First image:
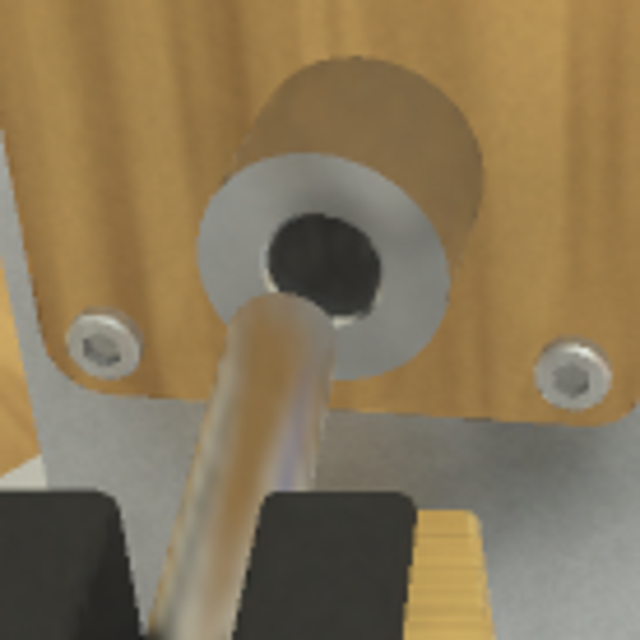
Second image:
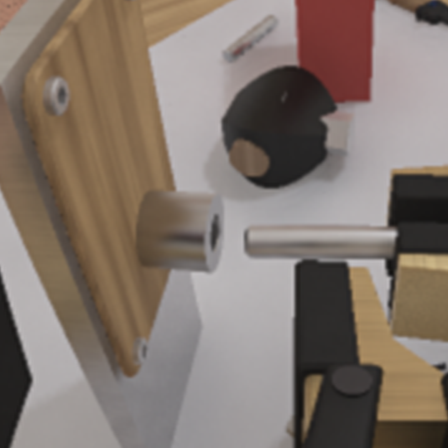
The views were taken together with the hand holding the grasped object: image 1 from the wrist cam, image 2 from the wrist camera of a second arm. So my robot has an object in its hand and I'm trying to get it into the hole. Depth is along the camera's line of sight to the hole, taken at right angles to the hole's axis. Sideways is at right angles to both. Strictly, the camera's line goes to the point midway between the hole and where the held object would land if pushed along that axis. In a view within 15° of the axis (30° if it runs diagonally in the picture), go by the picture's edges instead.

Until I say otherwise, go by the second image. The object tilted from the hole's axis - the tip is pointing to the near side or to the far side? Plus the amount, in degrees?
5 degrees to the near side
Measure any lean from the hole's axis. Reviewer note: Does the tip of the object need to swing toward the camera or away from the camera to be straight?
The tip needs to swing 5° away from the camera.
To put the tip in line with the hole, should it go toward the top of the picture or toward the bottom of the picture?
up
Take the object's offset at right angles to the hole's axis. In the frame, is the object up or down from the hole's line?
It's down from the line in the frame.
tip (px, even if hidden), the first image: x=285, y=332
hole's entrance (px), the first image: x=322, y=271
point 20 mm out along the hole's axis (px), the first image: x=248, y=441
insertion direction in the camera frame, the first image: [0.10, -0.63, 0.77]
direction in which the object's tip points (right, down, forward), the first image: [0.00, -0.64, 0.77]
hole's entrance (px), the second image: x=215, y=233
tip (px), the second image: x=244, y=241
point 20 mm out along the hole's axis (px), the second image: x=309, y=240
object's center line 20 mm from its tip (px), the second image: x=341, y=242
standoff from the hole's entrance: 6.5 mm
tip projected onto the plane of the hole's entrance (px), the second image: x=214, y=239
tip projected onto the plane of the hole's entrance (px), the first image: x=308, y=281
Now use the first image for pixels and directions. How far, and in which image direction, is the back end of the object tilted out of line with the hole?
6° to the right
